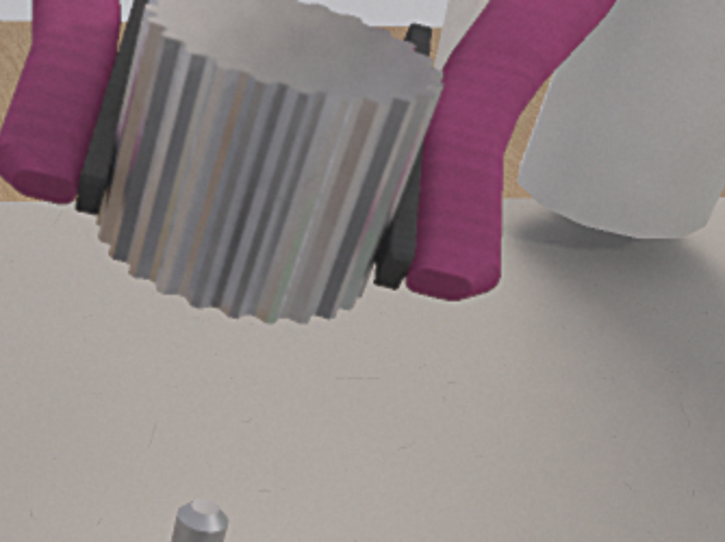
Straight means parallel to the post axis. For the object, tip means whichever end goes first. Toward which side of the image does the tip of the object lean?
Left

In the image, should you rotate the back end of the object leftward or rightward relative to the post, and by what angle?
Leftward, 4.5°

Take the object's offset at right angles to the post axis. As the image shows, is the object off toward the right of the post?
No

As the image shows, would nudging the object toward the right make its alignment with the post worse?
No

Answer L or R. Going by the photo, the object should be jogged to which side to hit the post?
R

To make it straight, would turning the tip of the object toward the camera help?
Yes

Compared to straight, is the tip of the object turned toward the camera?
No

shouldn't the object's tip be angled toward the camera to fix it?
yes
